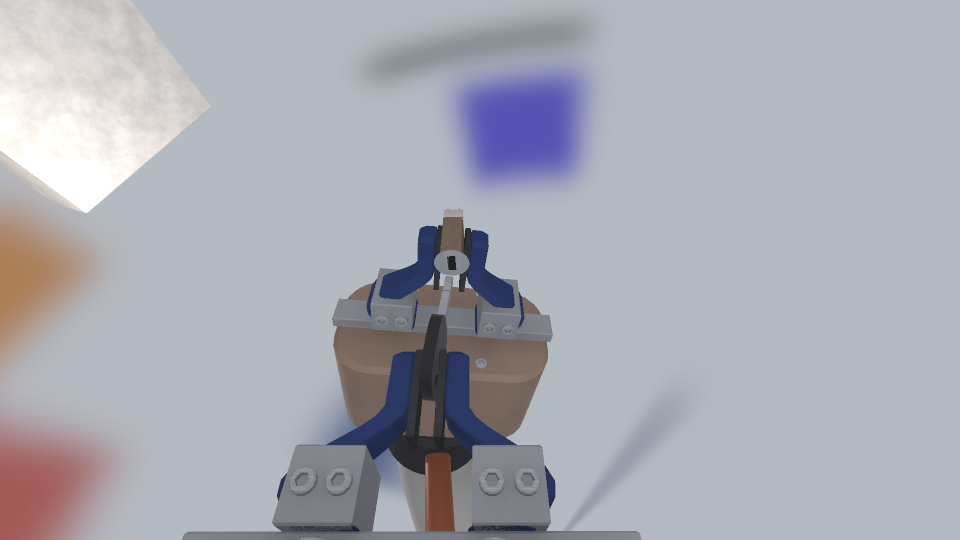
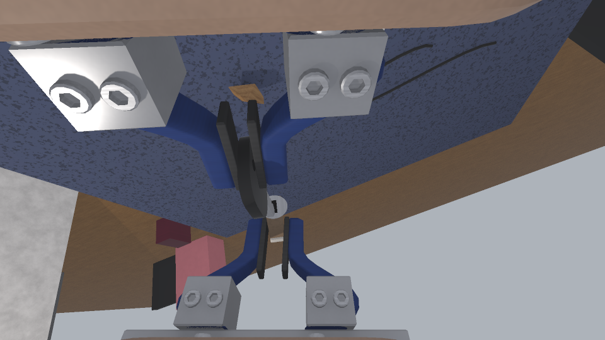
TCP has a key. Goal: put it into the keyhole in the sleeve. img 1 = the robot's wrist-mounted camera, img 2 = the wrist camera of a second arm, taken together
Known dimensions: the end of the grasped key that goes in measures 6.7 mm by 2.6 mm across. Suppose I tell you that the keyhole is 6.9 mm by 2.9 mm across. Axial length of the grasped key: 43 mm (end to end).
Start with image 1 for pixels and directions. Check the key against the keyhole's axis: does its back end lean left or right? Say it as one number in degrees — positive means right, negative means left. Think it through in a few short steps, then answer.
Tip at [449, 277]
30 mm back along its center line: [435, 354]
If it were straight, that would be at [445, 347]
The difference has a component of 9.8 px left
At about 3.2 px/mm, that's 9.8 / 3.2 = 3.1 mm
Its back end leans asin(3.1 / 30) = 6° that way, so its tip points right
So: -6
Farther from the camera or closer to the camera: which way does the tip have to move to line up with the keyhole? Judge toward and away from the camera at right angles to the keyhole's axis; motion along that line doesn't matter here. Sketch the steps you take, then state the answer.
Image 1: tip at [449, 277], keyhole at [451, 263]
Image 2: tip at [271, 212], keyhole at [273, 206]
Let g be the gap along the axis, d the offset away from image 1's camera, and s the offset to the right in image 1
s ≈ -0.5 mm
In image 1 it looks 5.3 mm out along the axis: 0.7 g + 0.72 d = 5.3
In image 2 it looks -2.2 mm out along the axis: 0.55 g - 0.82 d - 0.13 s = -2.2
Solving: g = 2.8 mm, d = 4.6 mm
So: Closer
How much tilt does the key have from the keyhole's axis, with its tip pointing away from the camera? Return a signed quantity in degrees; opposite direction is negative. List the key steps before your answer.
Tip at [449, 277]
30 mm back along its center line: [435, 354]
If it were straight, that would be at [445, 347]
The difference has a component of 9.1 px farther from the camera
At about 1.78 px/mm, that's 9.1 / 1.78 = 5.1 mm
Its back end leans asin(5.1 / 30) = 10° that way, so its tip points closer to the camera
So: -10
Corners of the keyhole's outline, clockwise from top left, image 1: [446, 256], [455, 256], [456, 269], [448, 270]
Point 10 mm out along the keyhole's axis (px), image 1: [450, 283]
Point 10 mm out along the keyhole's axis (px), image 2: [271, 193]
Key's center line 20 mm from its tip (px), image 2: [261, 191]
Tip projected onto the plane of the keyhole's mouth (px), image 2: [272, 215]
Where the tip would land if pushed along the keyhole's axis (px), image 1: [449, 272]
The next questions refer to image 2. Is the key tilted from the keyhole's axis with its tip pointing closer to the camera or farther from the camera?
Farther
